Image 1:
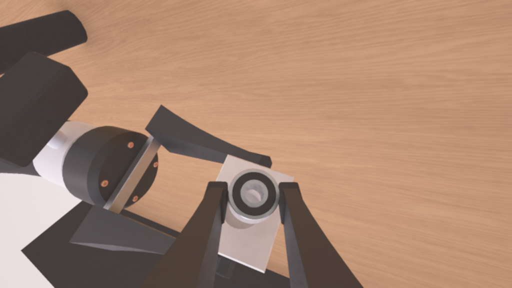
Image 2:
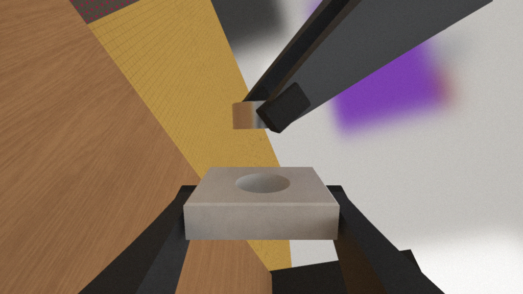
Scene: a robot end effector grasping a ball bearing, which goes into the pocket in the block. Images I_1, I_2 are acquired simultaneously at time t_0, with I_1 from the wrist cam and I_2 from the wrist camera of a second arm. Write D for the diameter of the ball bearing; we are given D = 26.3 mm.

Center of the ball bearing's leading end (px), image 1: [251, 198]
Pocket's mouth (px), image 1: [242, 207]
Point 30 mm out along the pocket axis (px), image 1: [238, 195]
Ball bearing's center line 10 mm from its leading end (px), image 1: [253, 194]
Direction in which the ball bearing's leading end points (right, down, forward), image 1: [-0.12, 0.44, 0.89]
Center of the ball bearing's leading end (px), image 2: [259, 128]
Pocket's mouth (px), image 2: [262, 182]
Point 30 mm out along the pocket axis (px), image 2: [263, 121]
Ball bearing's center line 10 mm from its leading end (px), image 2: [258, 107]
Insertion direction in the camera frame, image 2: [0.00, 0.98, 0.22]
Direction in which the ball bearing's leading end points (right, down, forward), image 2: [0.03, 1.00, 0.09]
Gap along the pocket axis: 25.7 mm
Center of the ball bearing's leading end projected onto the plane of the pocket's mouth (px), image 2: [259, 177]
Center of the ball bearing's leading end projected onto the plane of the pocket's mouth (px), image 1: [252, 208]
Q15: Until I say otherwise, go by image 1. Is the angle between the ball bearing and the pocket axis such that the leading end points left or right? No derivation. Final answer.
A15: Left
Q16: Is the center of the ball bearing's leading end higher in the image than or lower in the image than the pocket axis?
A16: Lower
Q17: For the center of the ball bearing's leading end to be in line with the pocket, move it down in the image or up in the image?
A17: Up
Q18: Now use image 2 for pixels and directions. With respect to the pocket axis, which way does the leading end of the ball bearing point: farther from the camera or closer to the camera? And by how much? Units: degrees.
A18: 7 deg closer
